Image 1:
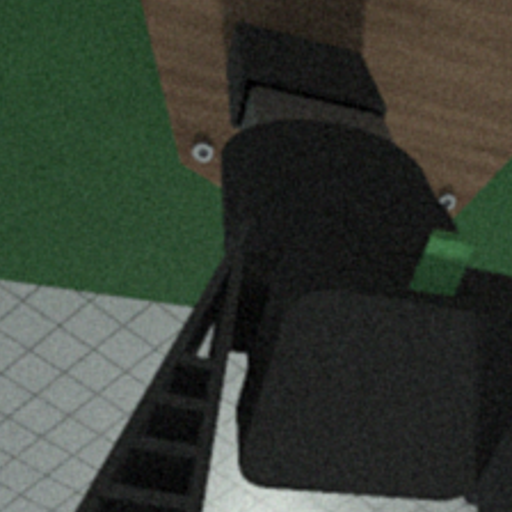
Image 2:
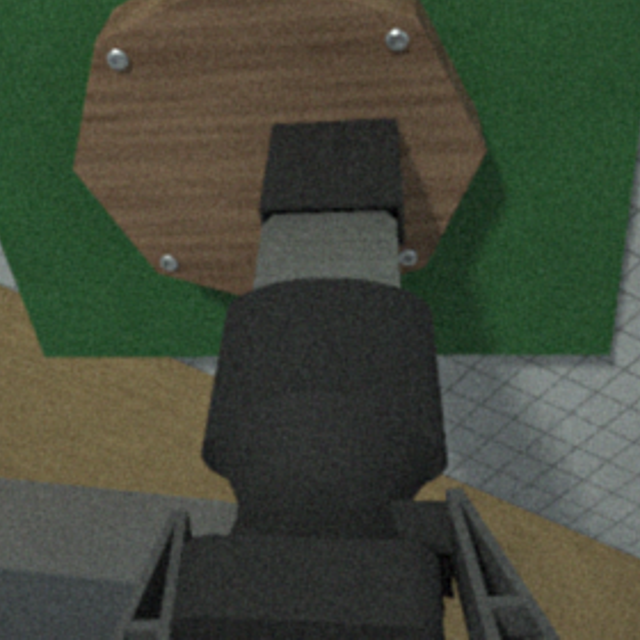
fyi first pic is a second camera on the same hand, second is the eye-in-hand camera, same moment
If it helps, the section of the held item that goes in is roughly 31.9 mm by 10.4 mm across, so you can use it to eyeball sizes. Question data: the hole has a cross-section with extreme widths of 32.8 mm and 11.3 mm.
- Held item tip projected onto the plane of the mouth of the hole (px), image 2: (330, 226)
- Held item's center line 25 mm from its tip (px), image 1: (325, 166)
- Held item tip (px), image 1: (311, 118)
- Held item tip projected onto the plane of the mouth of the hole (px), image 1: (311, 117)
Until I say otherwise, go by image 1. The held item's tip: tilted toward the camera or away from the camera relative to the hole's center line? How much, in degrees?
0°
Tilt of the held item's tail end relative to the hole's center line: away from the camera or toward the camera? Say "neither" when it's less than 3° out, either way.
neither
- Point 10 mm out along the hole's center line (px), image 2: (331, 254)
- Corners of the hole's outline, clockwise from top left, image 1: (246, 77), (382, 110), (367, 152), (235, 123)
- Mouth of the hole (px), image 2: (332, 226)
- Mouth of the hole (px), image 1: (309, 116)
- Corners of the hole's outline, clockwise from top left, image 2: (263, 211), (398, 206), (400, 242), (269, 245)
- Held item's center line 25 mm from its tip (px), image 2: (327, 302)
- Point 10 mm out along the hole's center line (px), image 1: (314, 134)
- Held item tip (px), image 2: (330, 226)
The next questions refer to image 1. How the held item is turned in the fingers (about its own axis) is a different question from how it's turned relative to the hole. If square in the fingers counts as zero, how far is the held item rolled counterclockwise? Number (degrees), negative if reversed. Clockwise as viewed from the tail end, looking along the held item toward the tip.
+1
